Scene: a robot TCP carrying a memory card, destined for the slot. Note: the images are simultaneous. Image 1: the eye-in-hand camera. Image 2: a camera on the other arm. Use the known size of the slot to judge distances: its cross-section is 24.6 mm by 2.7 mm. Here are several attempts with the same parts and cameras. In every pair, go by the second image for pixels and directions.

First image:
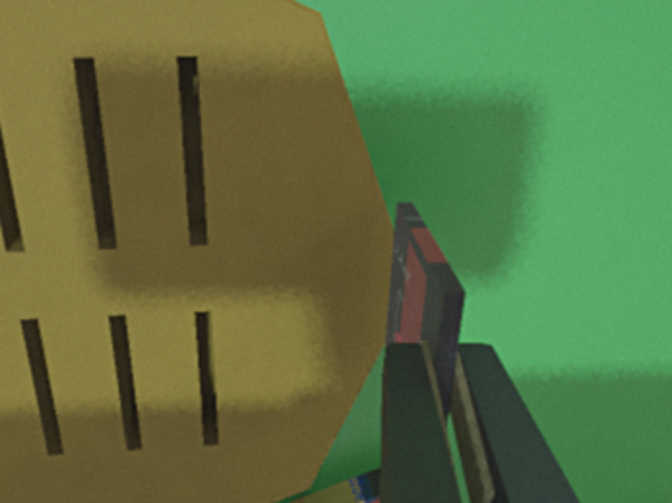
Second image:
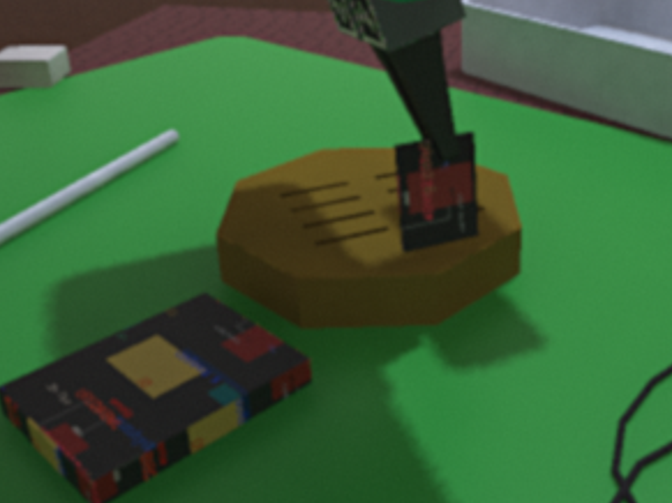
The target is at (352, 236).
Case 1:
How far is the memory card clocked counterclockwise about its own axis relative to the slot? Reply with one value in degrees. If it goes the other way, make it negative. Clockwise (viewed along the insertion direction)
0
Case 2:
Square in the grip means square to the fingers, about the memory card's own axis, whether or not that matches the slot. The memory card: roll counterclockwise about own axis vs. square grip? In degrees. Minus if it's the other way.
0
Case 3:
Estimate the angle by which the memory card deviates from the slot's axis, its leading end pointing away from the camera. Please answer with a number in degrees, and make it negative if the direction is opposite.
-6

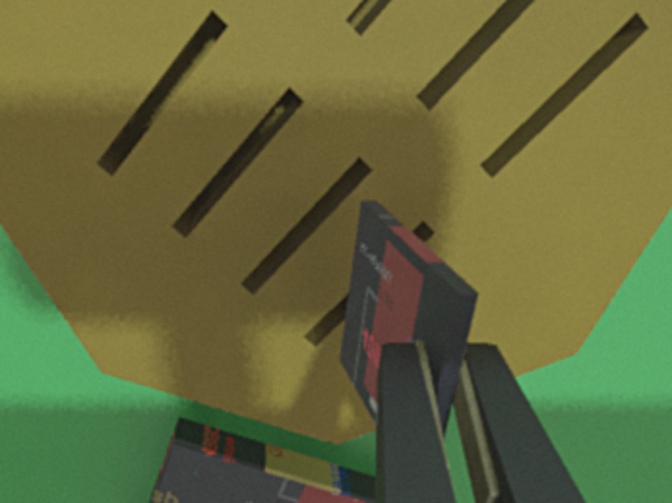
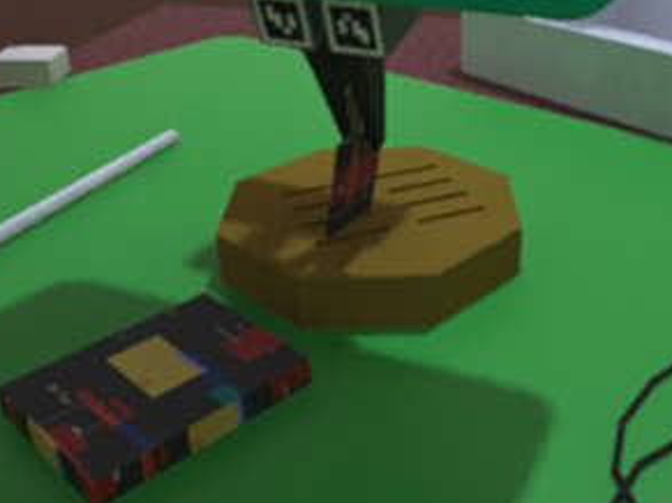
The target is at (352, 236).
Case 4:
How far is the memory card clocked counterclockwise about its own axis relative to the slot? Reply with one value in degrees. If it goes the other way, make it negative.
38
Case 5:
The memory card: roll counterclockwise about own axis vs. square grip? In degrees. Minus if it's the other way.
-5
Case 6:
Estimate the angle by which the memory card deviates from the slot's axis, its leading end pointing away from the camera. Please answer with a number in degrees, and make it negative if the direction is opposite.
6
